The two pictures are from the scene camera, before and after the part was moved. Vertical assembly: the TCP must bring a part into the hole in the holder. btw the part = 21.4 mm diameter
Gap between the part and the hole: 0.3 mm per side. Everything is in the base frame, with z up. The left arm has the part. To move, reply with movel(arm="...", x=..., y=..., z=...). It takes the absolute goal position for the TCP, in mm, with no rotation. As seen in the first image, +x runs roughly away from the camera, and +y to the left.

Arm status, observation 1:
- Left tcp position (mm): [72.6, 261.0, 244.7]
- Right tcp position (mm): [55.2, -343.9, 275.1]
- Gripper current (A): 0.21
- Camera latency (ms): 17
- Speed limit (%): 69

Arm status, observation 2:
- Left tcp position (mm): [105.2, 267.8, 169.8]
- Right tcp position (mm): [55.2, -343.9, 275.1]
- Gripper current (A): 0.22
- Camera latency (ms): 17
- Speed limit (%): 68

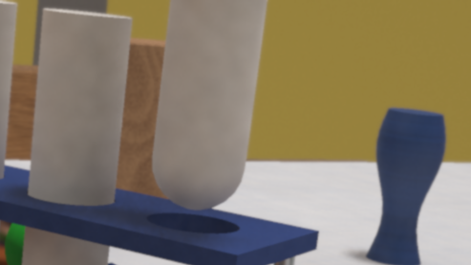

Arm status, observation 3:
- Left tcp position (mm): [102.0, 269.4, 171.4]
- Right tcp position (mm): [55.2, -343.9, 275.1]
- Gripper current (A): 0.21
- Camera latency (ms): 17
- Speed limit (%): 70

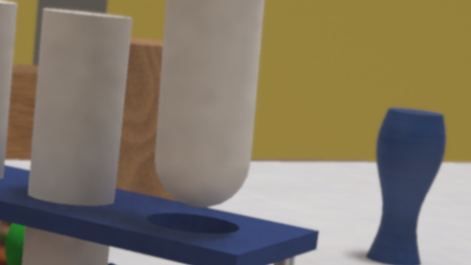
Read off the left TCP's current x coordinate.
102.0 mm

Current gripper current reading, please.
0.21 A

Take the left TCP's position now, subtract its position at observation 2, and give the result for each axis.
[-3.2, 1.6, 1.6]
